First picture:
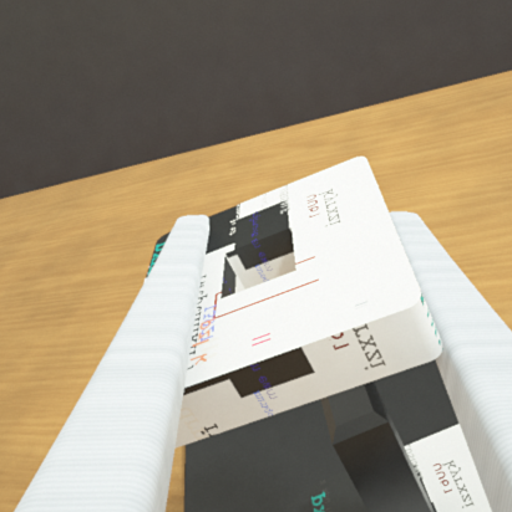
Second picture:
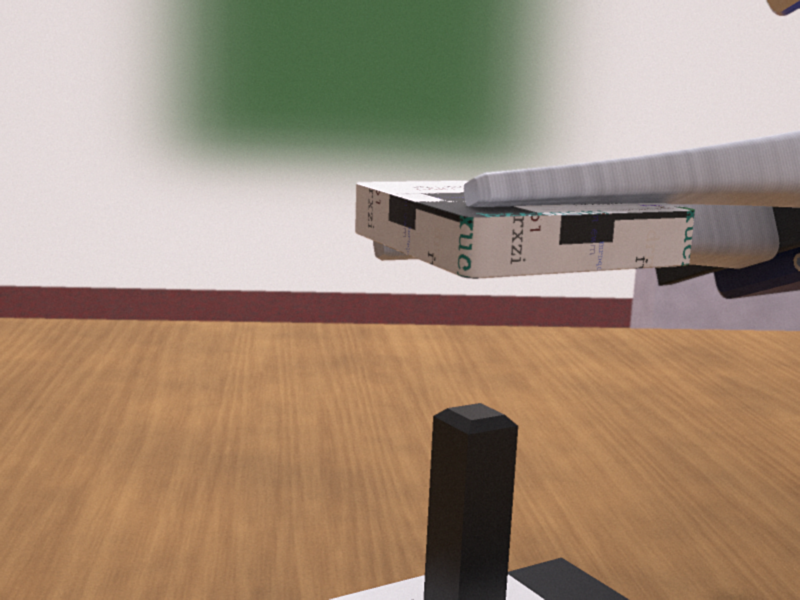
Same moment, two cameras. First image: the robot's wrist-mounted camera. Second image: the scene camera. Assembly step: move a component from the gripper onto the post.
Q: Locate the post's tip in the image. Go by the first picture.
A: [349, 403]

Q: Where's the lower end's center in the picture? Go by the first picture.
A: [281, 304]

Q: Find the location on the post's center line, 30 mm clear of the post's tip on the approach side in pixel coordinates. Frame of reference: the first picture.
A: [296, 296]

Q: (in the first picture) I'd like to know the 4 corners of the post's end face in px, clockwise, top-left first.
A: [327, 395], [362, 381], [373, 411], [335, 426]

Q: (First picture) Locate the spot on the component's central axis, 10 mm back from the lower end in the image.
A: [258, 262]

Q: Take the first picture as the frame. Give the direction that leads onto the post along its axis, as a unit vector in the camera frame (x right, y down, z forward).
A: [0.39, 0.84, 0.38]

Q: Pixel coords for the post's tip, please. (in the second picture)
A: [475, 411]

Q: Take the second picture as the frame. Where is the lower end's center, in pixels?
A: [513, 247]

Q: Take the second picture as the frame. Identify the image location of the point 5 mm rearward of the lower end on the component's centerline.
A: [515, 222]

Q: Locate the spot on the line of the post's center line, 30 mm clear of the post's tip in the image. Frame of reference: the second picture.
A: [485, 263]

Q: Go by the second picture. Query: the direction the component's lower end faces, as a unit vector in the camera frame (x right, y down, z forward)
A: [-0.04, 0.97, 0.23]

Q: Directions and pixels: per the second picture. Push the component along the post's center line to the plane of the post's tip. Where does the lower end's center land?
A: [502, 411]

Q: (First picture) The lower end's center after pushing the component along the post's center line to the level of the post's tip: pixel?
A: [344, 425]

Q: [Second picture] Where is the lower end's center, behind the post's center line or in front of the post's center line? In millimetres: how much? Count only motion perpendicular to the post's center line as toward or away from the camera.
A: 0.9 mm behind

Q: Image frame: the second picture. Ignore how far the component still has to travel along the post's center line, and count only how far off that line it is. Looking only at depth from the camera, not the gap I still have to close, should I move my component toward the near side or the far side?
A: Toward the near side.

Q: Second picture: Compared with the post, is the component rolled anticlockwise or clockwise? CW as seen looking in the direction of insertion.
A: clockwise

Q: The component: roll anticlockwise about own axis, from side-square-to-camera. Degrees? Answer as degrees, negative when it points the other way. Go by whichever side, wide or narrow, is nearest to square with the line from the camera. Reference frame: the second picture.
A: +33

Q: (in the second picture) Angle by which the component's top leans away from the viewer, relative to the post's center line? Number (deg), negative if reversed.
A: -1
